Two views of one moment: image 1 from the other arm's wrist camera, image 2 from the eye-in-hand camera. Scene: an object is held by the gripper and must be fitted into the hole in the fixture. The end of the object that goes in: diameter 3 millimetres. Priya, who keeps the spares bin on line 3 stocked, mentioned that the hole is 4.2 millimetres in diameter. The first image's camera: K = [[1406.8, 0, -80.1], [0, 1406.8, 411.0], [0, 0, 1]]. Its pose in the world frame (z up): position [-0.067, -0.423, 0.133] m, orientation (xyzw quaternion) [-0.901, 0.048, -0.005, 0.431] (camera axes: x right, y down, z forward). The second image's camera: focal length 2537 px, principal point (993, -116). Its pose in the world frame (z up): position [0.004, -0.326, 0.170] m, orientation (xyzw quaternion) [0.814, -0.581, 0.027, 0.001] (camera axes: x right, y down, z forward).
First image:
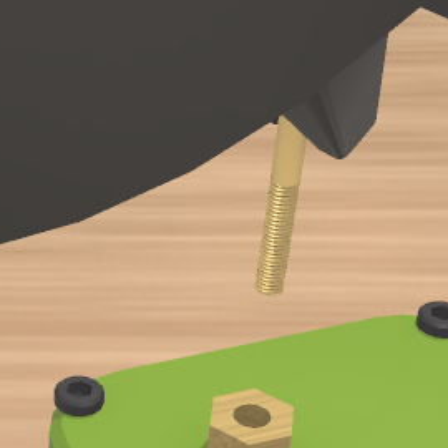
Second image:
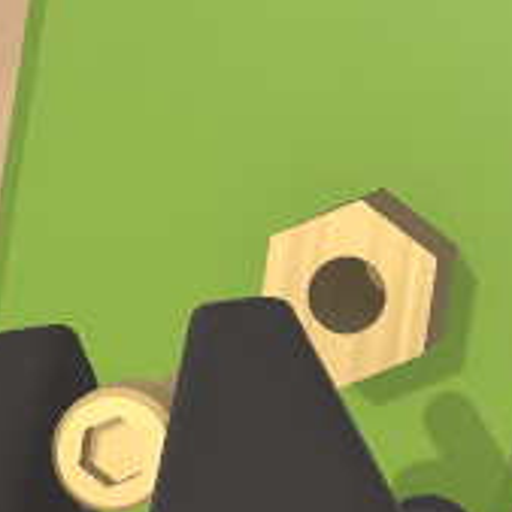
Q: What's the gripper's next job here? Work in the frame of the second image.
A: It's lined up and straight, so guide it straight in.
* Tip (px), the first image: (269, 288)
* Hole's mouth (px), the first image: (251, 415)
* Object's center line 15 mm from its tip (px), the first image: (288, 160)
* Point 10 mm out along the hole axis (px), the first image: (262, 343)
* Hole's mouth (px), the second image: (346, 295)
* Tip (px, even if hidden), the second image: (270, 350)
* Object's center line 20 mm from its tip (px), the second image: (146, 430)
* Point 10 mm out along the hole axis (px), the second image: (304, 322)
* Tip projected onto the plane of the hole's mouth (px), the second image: (348, 300)
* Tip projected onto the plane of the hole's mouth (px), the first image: (250, 417)
